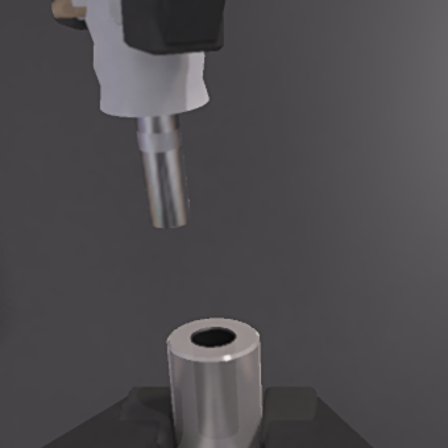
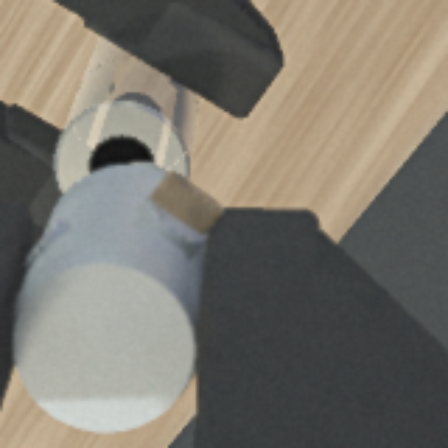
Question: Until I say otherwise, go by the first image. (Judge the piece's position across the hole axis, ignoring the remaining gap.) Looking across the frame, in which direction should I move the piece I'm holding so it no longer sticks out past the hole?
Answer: To the right.

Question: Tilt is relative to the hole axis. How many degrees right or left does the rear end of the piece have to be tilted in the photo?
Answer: 3° right.

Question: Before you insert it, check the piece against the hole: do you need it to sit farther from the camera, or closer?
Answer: Closer
